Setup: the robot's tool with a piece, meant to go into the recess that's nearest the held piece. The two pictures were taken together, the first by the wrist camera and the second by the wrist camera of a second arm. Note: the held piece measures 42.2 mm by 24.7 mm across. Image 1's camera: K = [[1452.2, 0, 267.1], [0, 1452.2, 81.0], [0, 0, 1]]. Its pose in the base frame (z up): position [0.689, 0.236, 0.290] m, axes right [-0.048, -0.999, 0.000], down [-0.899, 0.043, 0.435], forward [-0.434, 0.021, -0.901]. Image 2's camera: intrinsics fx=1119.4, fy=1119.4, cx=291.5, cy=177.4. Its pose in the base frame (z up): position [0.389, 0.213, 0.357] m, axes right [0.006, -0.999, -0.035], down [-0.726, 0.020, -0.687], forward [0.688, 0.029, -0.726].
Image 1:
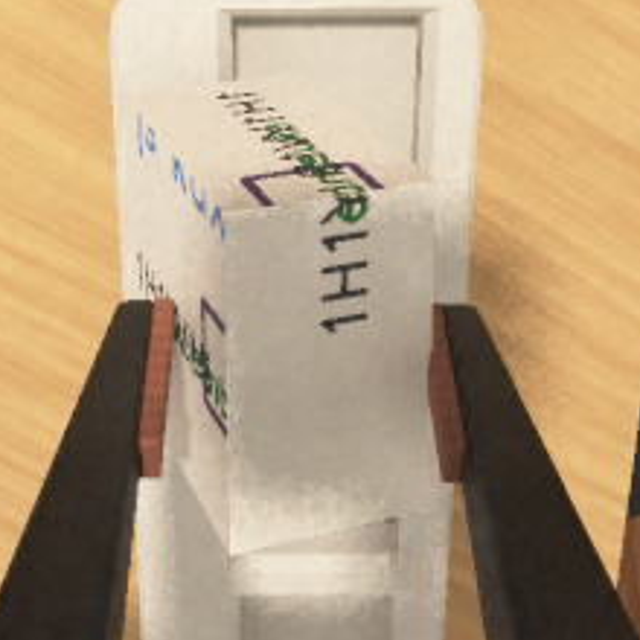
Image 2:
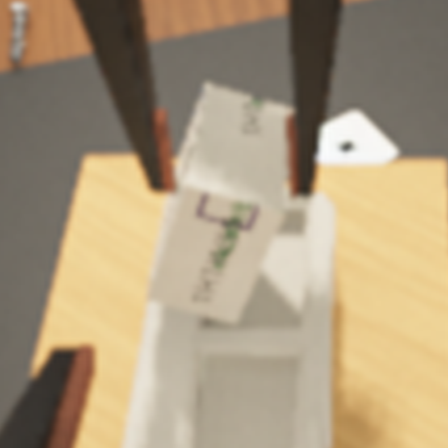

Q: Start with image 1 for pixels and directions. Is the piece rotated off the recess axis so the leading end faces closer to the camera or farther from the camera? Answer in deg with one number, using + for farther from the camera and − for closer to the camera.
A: 7
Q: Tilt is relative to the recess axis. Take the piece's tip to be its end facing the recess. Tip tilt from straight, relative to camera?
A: 7° away from the camera.
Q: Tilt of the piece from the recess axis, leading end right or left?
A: Left
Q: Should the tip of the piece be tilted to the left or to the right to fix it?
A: The tip should be tilted to the right.
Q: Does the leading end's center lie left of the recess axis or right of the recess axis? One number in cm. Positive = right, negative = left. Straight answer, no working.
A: -1.54
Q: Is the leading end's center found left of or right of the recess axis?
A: Left
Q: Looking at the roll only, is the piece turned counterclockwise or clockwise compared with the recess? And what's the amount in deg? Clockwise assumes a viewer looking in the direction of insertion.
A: 1° clockwise
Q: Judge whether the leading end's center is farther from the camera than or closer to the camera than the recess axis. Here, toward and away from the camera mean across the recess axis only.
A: Farther
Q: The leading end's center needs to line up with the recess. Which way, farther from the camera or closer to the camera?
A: Closer
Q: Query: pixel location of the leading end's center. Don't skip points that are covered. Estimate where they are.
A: (215, 228)
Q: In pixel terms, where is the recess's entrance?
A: (325, 163)
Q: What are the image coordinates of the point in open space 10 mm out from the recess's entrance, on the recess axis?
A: (328, 200)
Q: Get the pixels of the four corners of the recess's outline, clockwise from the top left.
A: (231, 21), (425, 21), (412, 293), (235, 293)
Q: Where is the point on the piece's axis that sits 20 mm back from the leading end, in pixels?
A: (265, 290)
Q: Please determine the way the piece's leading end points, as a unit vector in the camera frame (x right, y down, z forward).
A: [-0.35, -0.29, 0.89]
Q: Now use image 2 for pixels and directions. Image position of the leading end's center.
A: (199, 257)
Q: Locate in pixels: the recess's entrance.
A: (258, 260)
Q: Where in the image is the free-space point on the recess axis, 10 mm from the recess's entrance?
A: (256, 237)
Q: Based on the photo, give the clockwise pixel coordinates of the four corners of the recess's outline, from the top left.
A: (220, 202), (307, 204), (300, 324), (204, 322)
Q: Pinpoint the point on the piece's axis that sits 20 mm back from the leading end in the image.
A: (219, 205)
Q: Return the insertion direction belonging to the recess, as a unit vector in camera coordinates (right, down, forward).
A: [0.03, 0.69, 0.73]
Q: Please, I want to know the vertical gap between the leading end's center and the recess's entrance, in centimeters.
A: 0.81
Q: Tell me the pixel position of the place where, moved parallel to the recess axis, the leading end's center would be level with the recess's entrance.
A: (202, 275)
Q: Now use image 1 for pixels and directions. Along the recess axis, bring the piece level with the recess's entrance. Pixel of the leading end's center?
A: (217, 199)
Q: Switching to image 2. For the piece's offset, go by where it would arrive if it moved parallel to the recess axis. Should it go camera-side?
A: No.
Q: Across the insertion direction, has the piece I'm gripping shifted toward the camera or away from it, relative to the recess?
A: It has shifted toward the camera.
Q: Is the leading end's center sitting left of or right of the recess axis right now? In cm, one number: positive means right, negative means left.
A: -1.62
